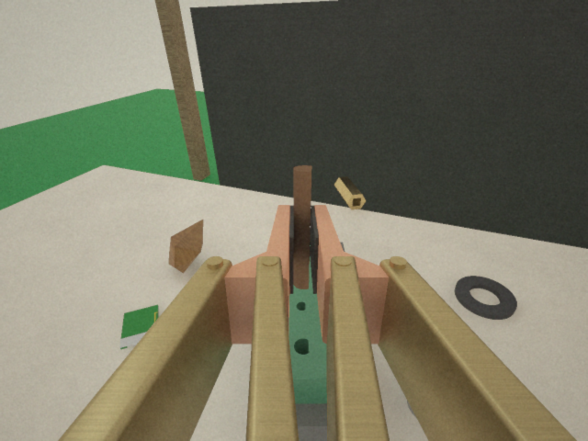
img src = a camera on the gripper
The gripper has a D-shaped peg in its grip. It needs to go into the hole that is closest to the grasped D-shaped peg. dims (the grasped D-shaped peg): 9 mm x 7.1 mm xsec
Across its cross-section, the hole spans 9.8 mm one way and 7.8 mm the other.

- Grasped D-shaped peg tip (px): [303, 283]
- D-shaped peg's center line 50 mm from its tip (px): [304, 179]
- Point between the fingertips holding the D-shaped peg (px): [301, 230]
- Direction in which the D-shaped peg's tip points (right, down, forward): [0.00, 0.91, 0.42]
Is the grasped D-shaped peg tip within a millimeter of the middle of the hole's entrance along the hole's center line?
No
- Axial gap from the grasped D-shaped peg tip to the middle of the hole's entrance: 43.2 mm
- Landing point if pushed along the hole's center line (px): [304, 342]
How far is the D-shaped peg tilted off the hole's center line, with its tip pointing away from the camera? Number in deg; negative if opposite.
-7.8
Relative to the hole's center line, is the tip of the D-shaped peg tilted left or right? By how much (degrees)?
Left, 1.4°
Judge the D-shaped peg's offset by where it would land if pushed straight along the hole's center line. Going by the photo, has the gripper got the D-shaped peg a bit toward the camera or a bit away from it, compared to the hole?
A bit away from the camera, 2.0 mm.
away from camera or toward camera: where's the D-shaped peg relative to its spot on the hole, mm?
away from camera, 2.0 mm
